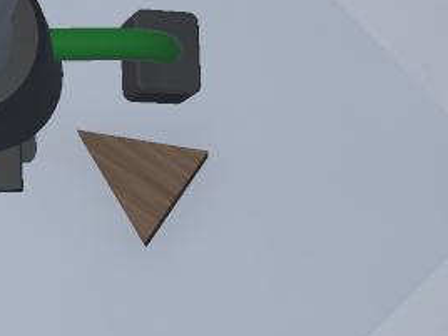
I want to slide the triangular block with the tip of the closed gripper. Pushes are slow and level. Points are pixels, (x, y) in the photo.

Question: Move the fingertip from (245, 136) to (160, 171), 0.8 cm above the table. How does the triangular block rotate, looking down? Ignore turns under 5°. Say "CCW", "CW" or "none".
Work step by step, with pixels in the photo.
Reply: In the photo, it goes mostly left.
The center of mass is at (143, 177).
The push's line passes through the center of mass.
Pushing left, through the center of mass, slides it with almost no turn.
Answer: none
